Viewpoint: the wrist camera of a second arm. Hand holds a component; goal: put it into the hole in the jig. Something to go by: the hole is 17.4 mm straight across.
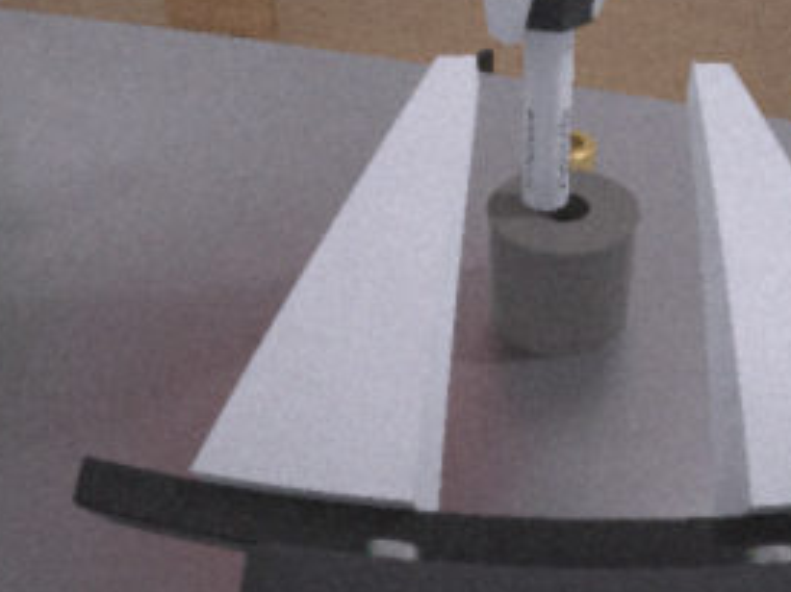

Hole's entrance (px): [563, 206]
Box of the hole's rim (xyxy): [536, 192, 590, 222]
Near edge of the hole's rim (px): [563, 222]
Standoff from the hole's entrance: 2.2 mm
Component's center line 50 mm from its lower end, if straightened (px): [548, 51]
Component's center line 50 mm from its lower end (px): [548, 51]
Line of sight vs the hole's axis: 56.7 degrees
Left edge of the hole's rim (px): [536, 206]
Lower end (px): [545, 198]
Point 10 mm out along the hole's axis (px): [564, 180]
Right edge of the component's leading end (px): [567, 198]
